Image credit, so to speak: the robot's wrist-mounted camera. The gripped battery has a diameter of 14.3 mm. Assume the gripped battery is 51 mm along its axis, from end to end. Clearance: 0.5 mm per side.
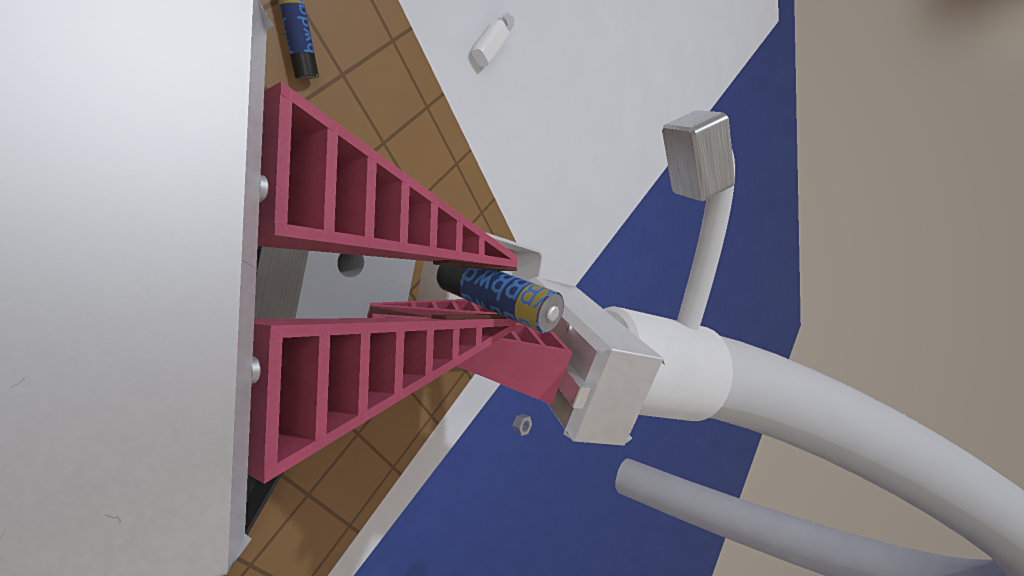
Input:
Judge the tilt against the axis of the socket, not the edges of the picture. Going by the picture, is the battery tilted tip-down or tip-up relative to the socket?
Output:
tip-up
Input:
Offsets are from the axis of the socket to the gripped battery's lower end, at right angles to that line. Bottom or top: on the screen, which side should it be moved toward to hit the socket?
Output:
bottom
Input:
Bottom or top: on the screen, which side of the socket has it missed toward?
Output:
top
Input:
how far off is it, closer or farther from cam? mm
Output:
closer, 9.2 mm
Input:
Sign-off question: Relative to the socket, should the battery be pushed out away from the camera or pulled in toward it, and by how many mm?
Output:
Out away from the camera, 9.2 mm
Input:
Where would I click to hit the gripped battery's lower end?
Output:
(450, 272)
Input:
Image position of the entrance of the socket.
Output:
(351, 262)
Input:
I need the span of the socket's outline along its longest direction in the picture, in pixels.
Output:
30
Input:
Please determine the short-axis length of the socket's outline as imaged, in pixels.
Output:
27
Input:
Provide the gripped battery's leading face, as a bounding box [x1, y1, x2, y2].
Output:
[435, 254, 464, 290]
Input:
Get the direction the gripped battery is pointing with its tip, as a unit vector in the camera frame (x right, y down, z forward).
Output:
[-0.74, -0.28, 0.62]
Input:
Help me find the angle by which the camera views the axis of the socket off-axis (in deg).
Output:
32
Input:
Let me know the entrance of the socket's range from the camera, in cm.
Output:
26.4 cm
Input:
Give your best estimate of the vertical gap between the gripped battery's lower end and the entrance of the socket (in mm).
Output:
83.7
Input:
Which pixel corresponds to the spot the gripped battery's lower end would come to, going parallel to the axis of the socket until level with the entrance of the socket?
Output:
(335, 254)
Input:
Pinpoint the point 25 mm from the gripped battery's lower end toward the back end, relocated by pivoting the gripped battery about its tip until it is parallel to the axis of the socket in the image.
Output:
(498, 280)
